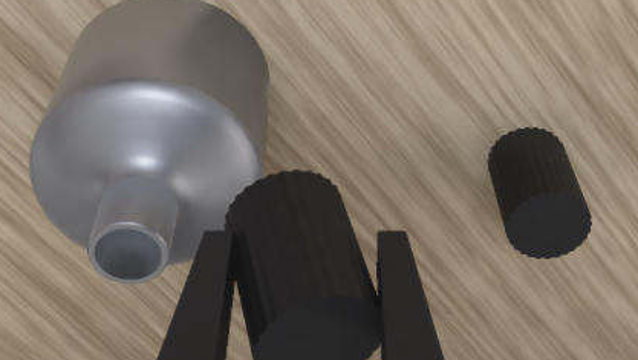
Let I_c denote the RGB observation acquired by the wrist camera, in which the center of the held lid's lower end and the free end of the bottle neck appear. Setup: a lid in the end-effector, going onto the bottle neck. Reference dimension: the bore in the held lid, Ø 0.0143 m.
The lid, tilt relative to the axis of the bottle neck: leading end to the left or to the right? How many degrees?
15° left
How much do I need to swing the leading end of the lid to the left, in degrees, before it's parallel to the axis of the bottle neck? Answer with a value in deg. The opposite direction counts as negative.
-15
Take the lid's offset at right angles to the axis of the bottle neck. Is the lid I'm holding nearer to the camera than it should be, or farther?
It's nearer than it should be.
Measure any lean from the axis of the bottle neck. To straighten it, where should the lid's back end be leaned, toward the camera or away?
It should be leaned toward the camera.
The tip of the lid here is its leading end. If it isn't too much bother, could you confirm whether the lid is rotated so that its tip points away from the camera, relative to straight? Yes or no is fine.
No
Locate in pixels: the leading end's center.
x=283, y=214
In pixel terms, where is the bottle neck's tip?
x=128, y=254
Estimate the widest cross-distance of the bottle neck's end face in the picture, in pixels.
82
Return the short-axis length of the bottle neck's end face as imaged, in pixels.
61
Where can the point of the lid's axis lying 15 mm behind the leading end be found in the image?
x=307, y=297
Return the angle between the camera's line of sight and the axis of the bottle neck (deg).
44
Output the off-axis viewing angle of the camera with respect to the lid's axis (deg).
49
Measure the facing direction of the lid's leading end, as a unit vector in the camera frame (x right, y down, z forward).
[-0.25, -0.52, 0.82]
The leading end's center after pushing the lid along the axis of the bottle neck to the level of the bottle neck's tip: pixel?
x=285, y=166
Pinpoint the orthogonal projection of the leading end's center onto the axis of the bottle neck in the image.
x=115, y=306
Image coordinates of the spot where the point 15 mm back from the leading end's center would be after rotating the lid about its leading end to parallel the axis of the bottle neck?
x=281, y=291
